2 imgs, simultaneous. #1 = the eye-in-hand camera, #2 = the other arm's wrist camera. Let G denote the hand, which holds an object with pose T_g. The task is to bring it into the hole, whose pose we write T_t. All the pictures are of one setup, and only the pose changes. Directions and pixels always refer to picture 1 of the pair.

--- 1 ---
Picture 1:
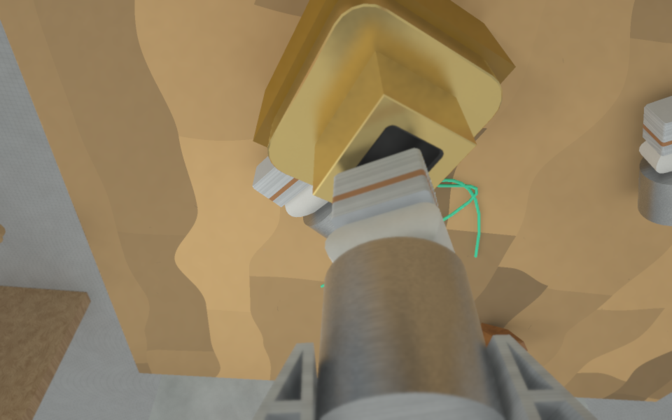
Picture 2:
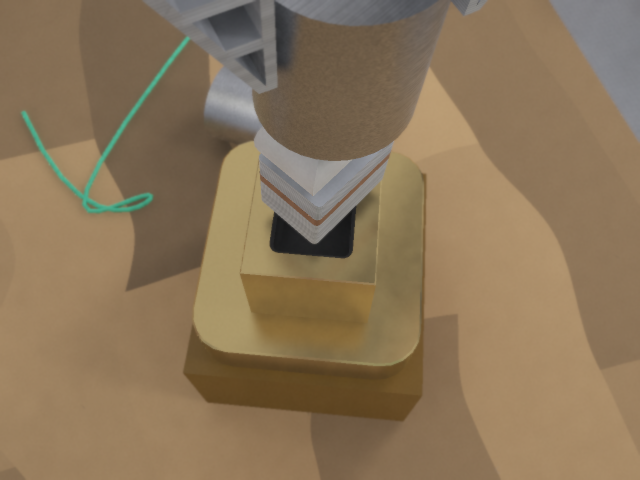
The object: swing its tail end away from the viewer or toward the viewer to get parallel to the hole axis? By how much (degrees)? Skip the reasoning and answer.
away, 3°
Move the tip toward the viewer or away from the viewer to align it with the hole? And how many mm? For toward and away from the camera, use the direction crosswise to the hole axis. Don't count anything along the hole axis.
0 mm
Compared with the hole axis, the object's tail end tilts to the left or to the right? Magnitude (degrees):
left, 2°
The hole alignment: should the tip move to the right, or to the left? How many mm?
right, 2 mm
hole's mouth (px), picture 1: (390, 171)

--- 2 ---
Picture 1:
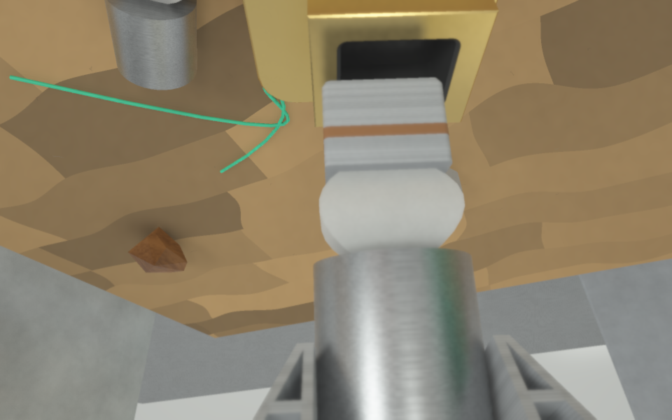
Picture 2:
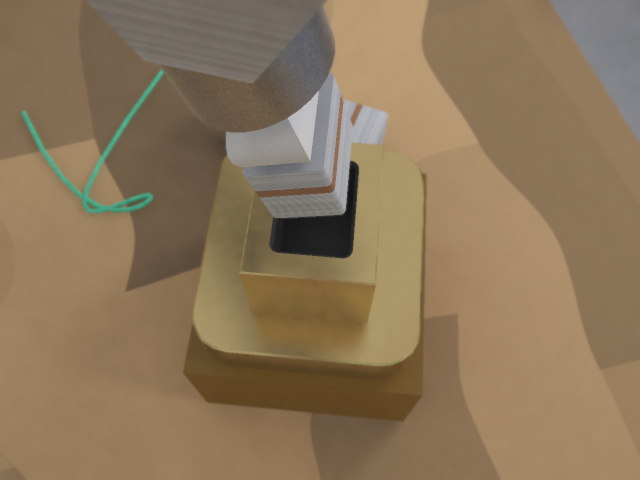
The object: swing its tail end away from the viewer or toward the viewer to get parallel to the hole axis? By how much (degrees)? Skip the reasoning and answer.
toward, 16°
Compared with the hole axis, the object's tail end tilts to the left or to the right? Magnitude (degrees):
left, 3°
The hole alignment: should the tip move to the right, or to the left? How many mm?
right, 5 mm
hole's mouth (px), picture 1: (394, 77)

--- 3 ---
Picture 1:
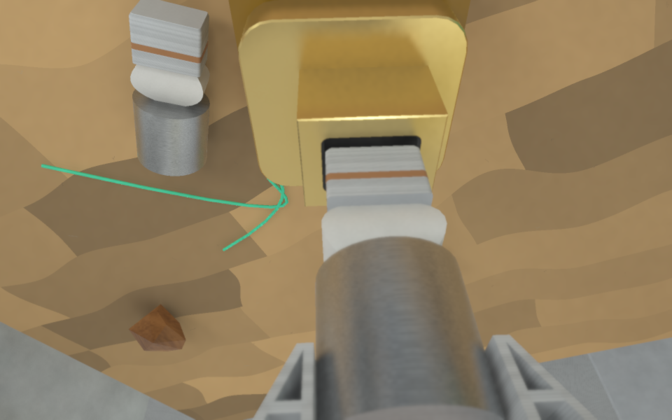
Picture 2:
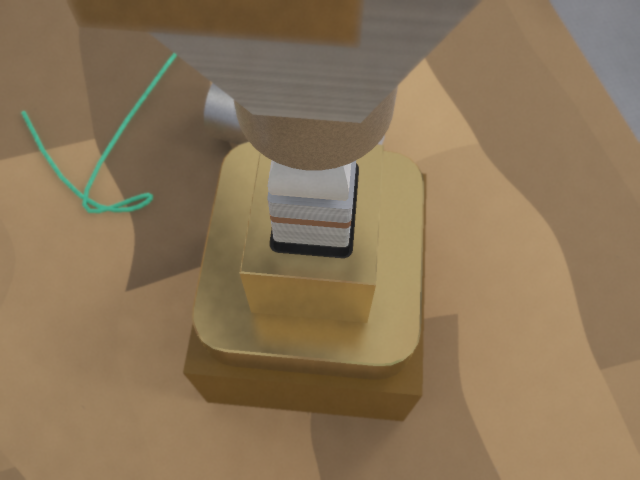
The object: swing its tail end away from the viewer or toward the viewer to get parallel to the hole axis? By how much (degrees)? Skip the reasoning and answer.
0°
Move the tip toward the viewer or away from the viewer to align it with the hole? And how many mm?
0 mm
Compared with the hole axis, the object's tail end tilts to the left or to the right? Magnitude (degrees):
0°
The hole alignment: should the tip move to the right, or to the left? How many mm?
0 mm
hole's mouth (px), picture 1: (370, 165)

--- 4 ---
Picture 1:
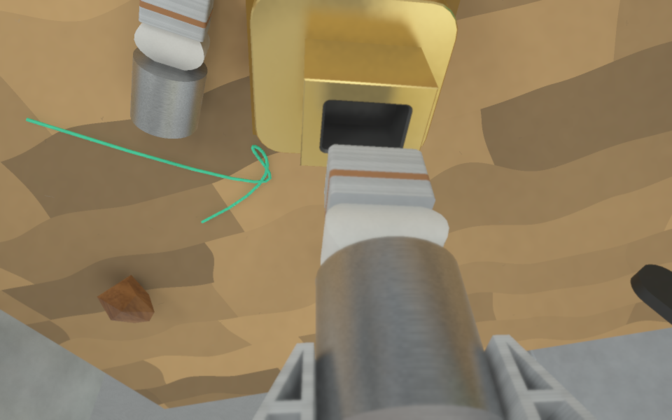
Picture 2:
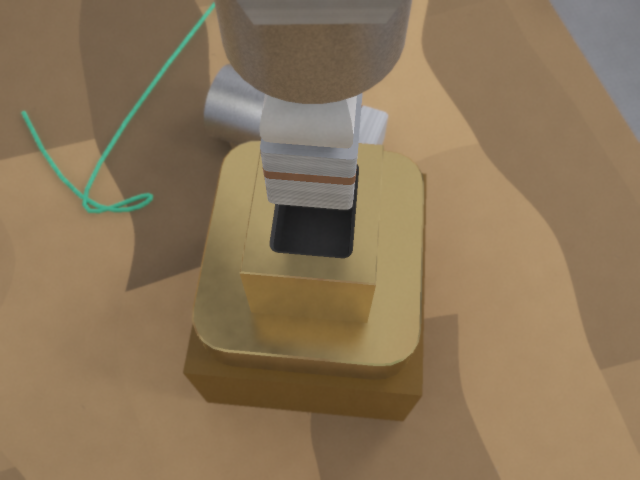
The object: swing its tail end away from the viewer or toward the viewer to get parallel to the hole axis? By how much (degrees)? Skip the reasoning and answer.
0°
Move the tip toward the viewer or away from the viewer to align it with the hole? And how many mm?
0 mm
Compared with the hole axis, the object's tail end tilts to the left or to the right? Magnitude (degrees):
0°
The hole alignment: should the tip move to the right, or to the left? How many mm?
0 mm
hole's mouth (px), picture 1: (364, 130)

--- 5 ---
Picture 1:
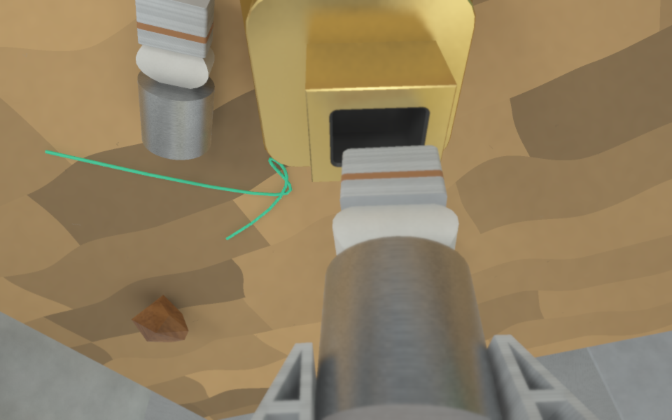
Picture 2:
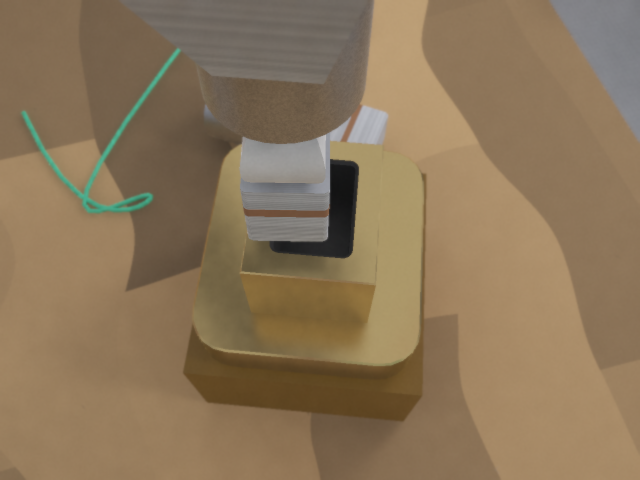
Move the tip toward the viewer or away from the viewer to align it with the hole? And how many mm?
toward, 7 mm
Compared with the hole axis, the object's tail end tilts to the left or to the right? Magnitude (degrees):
left, 5°
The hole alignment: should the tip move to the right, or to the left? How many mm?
left, 2 mm
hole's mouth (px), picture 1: (377, 138)
